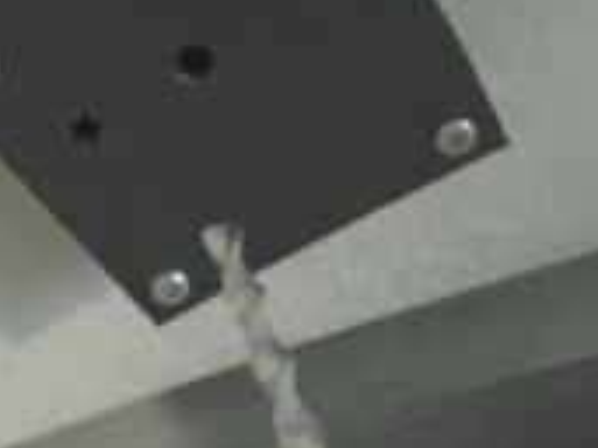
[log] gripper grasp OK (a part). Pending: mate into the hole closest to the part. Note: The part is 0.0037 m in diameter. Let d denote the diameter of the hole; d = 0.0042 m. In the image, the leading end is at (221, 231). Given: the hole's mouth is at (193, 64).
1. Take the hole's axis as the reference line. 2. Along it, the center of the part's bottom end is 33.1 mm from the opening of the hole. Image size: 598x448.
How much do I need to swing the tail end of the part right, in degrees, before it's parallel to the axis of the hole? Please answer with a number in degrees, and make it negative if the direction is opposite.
-8
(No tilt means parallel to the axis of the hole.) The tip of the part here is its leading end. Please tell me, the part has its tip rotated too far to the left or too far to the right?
Too far to the left.
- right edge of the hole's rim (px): (211, 61)
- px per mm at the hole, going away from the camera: 7.4
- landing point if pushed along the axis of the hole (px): (199, 65)
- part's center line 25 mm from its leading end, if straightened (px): (247, 413)
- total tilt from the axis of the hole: 8°
